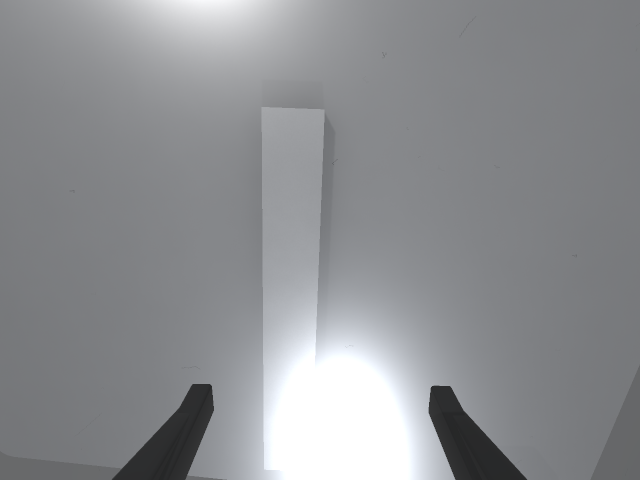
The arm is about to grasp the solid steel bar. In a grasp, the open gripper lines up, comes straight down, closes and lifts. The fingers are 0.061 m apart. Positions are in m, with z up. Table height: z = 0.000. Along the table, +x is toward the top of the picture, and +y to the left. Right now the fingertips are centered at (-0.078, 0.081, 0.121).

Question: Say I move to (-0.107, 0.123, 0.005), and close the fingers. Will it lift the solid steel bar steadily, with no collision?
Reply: No.

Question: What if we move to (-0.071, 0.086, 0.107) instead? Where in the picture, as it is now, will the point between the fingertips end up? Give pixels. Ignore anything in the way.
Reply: (303, 346)

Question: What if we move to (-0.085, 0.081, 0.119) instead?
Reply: (321, 412)

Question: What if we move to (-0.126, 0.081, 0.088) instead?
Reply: (321, 438)

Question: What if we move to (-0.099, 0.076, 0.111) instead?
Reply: (336, 428)

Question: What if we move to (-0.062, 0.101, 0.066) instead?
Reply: (273, 275)

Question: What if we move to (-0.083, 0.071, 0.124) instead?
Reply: (357, 419)
